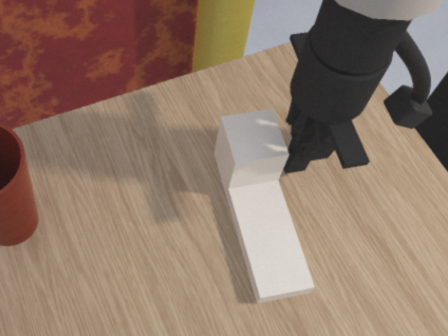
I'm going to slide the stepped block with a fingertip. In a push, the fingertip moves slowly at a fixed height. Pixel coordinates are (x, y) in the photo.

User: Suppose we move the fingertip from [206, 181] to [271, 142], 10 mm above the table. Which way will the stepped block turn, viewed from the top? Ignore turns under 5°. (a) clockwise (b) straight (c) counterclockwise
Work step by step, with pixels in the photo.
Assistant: In the photo, it goes mostly right.
The center of mass is at [255, 184]. Projected to the push's height, it's at [253, 191].
The push's line passes above the center of mass.
Pushing right, above the center of mass, turns it clockwise.
Answer: a
